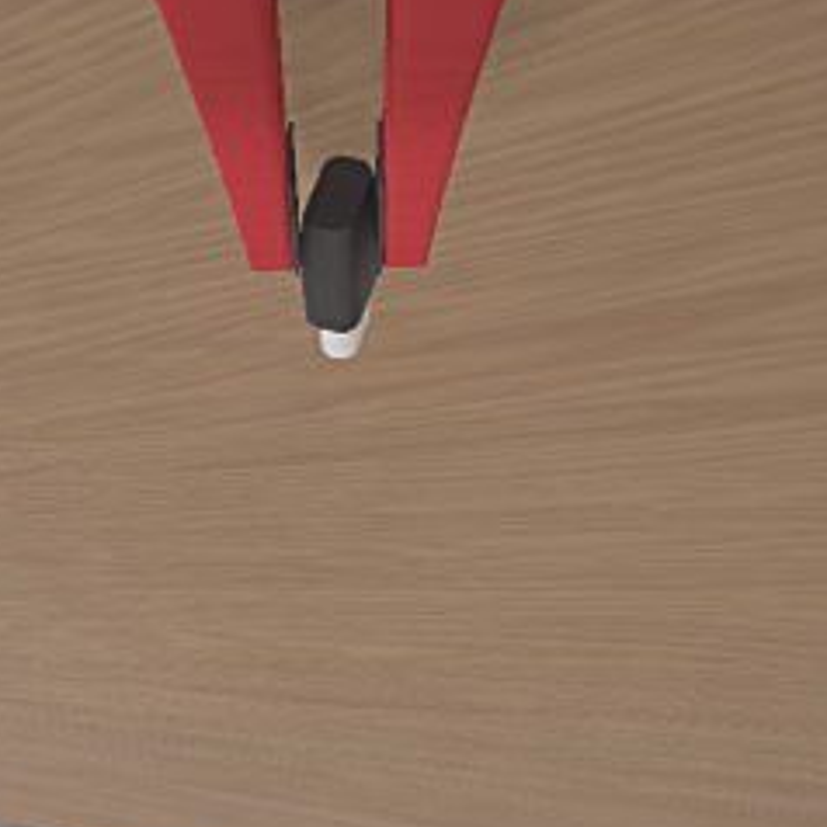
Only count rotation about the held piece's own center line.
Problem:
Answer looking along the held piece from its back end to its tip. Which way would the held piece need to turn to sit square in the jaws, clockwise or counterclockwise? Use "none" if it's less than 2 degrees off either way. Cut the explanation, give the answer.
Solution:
counterclockwise

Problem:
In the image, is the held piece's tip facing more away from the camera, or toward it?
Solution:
away
